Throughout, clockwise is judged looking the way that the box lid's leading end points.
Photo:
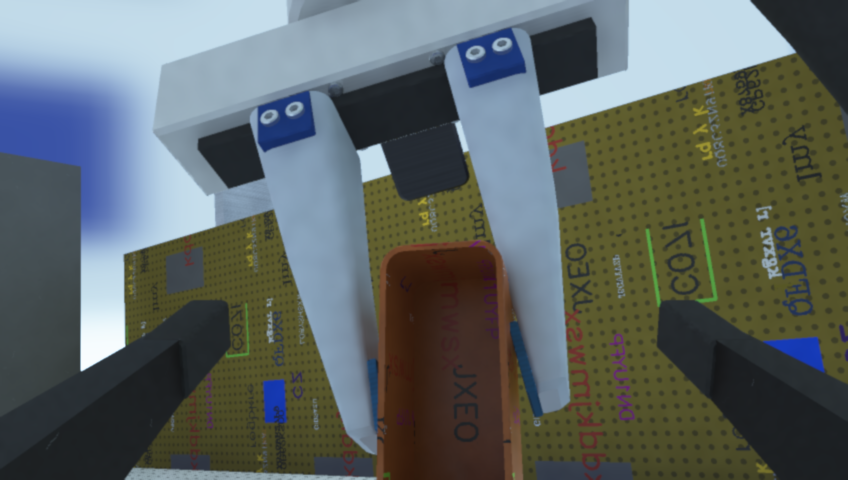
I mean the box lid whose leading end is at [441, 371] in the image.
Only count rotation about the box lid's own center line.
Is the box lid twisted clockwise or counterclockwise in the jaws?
counterclockwise

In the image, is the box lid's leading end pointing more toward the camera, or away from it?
toward
